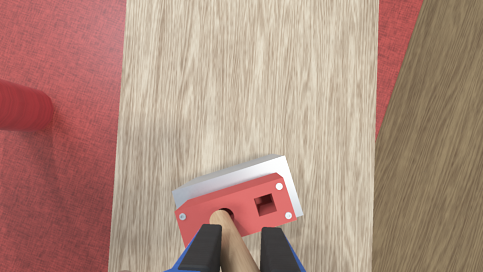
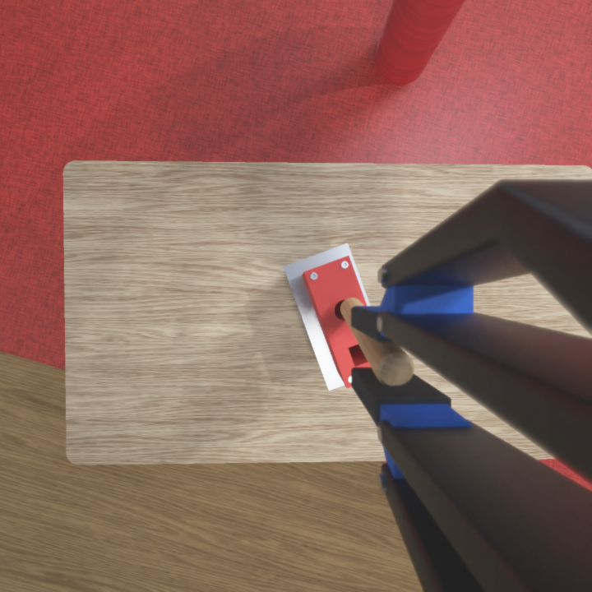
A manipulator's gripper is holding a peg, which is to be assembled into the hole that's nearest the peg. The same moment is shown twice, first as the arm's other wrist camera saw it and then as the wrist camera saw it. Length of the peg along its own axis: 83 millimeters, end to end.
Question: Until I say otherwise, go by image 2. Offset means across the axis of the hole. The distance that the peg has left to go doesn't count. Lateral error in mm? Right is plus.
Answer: 1.8 mm
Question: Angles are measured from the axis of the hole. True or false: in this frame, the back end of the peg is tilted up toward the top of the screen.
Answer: False
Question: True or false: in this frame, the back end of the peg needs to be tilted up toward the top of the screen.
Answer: True
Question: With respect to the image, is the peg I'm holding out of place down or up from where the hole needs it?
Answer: up
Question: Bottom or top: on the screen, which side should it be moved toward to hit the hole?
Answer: bottom
